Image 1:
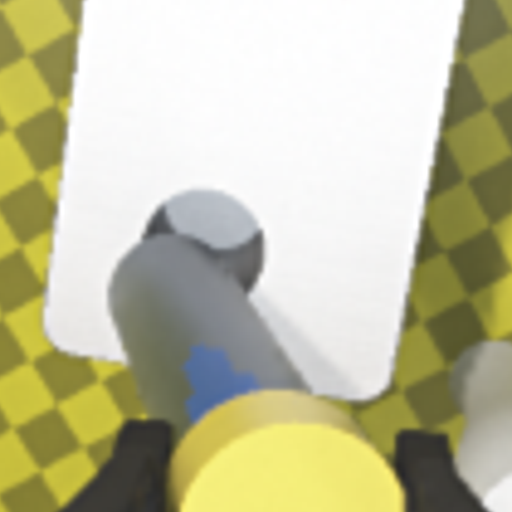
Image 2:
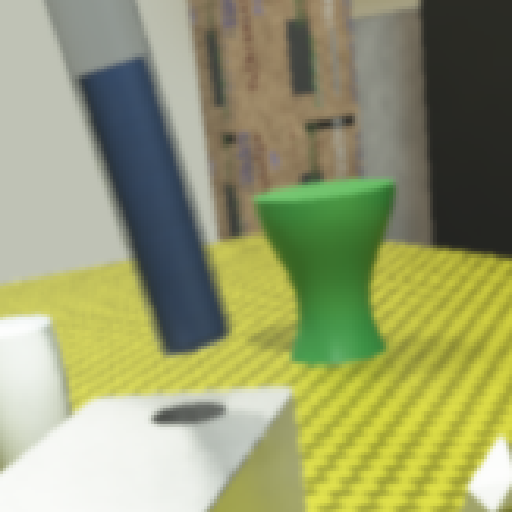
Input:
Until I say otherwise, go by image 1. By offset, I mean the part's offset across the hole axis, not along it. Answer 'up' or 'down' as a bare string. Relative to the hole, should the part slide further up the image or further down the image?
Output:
up

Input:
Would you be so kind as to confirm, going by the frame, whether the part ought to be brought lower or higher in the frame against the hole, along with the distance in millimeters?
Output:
Higher, 3.0 mm

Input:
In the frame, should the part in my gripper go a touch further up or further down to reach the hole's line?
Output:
up

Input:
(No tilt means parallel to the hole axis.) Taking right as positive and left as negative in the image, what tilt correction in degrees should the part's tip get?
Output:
9°

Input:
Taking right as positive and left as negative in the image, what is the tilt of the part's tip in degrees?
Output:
-9°

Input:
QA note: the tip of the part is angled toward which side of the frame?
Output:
Left

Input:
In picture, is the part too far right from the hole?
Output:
No

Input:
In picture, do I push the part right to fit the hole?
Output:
Yes
